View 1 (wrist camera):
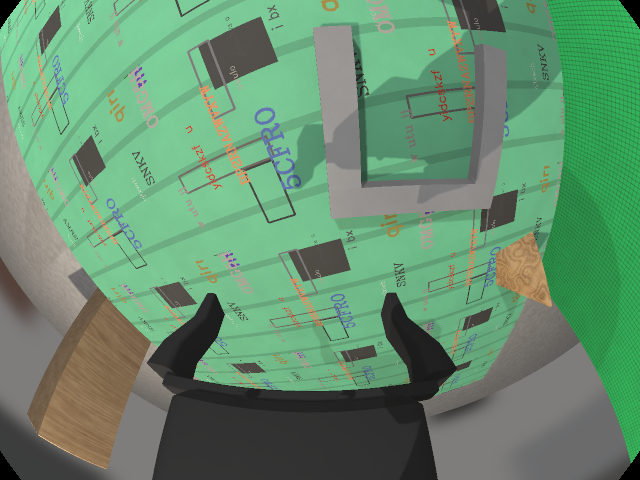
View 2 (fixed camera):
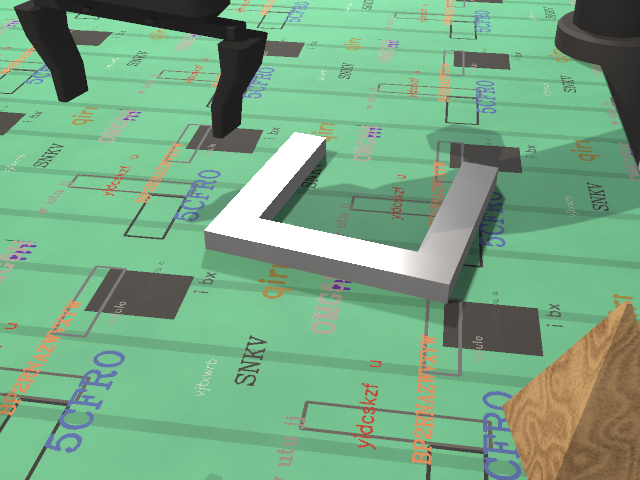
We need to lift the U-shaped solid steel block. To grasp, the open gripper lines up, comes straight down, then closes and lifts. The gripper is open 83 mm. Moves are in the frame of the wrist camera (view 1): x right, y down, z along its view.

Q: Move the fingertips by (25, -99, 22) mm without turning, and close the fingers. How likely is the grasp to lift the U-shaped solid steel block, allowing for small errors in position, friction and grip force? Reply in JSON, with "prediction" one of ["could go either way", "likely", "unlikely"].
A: {"prediction": "could go either way"}

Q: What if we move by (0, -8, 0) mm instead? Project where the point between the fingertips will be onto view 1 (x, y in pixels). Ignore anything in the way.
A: (299, 291)

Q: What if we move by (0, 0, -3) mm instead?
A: (299, 309)

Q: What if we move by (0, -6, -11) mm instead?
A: (297, 301)

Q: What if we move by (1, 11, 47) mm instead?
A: (306, 303)

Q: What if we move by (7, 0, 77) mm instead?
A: (316, 281)

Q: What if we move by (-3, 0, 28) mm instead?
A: (299, 294)

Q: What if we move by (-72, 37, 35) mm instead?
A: (205, 337)

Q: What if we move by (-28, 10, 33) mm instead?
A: (260, 306)
